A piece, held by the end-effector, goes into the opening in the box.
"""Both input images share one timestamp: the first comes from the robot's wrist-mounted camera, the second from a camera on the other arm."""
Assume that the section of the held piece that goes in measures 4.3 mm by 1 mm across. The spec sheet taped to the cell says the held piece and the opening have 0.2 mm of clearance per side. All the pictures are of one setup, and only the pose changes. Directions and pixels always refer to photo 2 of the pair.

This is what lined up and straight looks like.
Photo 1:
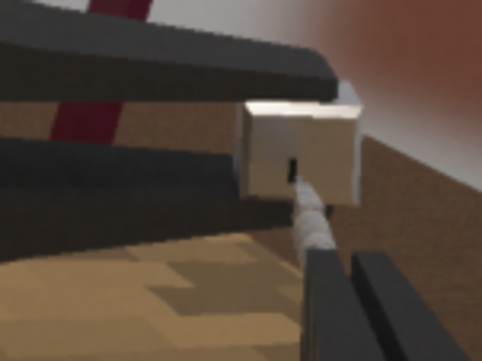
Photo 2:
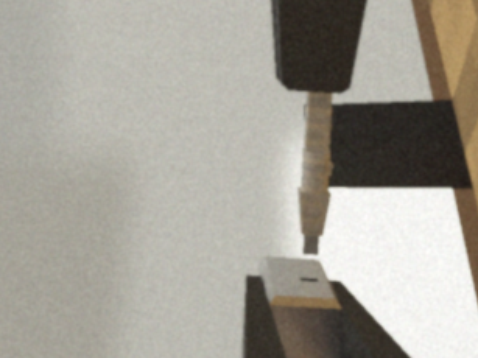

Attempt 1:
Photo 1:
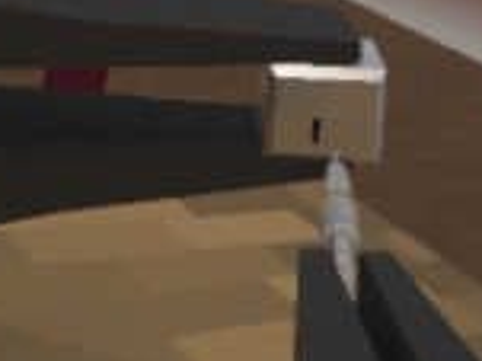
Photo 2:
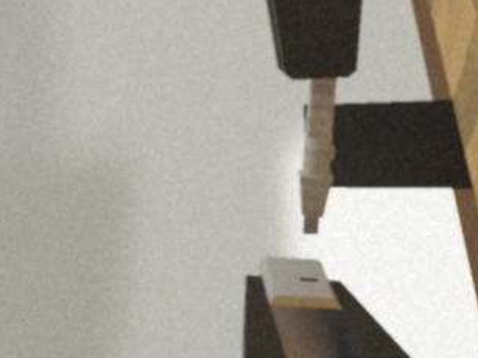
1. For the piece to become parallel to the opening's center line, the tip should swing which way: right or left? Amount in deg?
Right, 2°
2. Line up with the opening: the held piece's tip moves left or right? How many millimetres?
Right, 0.3 mm
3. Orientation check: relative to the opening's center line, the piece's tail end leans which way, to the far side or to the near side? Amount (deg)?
Near side, 7°
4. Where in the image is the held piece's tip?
(310,233)
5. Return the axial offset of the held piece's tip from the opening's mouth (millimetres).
11.4 mm

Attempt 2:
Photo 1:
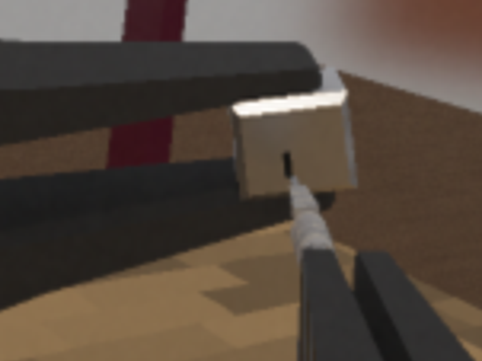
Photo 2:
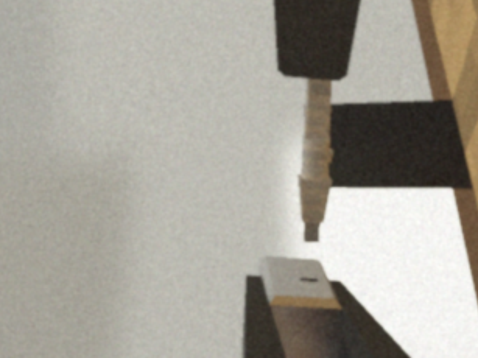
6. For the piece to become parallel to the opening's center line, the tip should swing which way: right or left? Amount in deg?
0°
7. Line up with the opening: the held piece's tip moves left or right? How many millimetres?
0.0 mm
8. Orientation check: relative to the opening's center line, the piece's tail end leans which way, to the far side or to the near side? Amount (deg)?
0°
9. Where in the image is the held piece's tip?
(311,241)
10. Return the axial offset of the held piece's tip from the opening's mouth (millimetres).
10.1 mm
